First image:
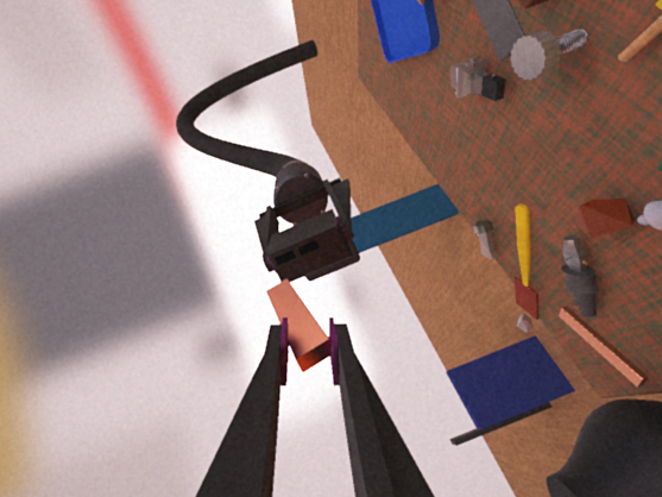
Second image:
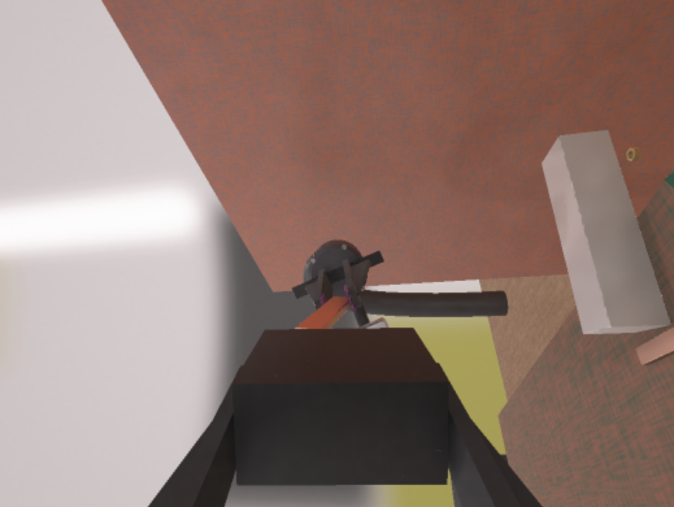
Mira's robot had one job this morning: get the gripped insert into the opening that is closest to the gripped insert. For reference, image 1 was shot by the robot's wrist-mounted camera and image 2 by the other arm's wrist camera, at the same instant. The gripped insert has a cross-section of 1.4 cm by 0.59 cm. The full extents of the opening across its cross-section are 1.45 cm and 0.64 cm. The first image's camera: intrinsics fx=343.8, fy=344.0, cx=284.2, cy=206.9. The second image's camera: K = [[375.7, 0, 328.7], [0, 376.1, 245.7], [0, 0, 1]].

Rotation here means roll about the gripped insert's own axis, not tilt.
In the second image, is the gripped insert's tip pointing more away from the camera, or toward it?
toward
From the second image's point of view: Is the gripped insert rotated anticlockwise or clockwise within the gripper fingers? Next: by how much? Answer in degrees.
clockwise, 25 degrees
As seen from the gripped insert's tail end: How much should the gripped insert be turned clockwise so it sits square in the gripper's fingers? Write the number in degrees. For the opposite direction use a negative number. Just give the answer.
+25
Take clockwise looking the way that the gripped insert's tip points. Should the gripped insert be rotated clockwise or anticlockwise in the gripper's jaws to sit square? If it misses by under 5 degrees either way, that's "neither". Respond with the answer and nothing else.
clockwise
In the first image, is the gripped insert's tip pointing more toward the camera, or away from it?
away
